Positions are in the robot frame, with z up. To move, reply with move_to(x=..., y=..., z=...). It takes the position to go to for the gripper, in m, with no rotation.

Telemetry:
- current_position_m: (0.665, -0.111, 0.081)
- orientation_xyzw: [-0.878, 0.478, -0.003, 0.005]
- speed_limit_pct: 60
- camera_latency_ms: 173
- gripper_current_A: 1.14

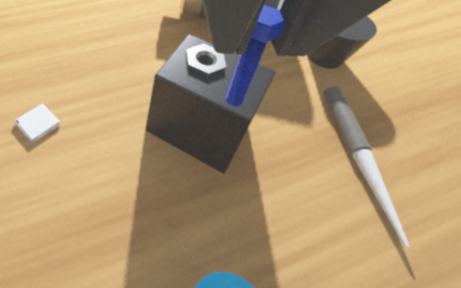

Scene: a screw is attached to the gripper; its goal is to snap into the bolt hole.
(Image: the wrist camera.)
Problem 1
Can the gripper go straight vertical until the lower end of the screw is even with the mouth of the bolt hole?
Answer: move_to(x=0.665, y=-0.111, z=0.071)

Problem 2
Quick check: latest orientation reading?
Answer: [-0.878, 0.478, -0.003, 0.005]
